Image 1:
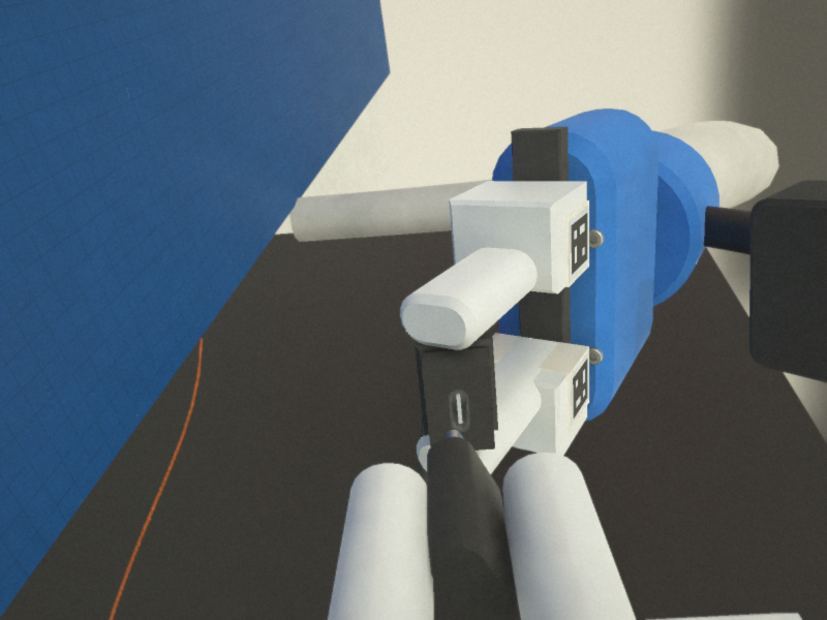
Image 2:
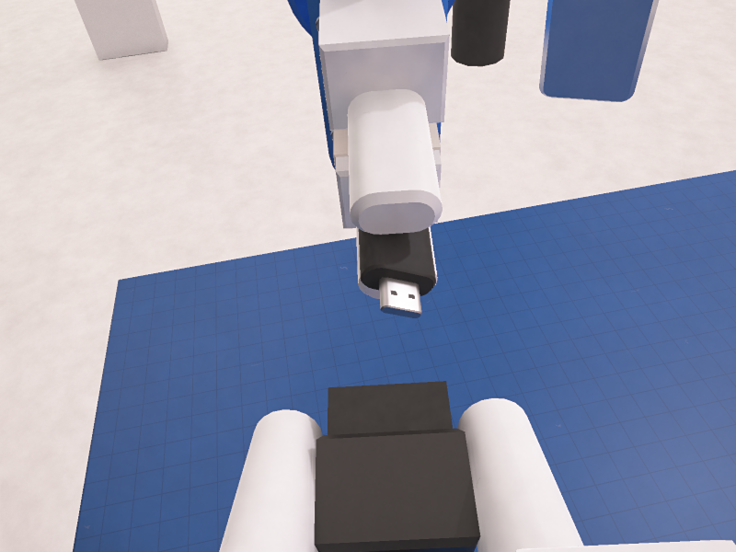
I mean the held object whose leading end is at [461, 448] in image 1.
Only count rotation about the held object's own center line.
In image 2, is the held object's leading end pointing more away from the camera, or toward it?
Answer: Toward

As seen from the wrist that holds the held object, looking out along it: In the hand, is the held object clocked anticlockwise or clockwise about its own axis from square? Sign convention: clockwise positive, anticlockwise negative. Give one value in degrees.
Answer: -24
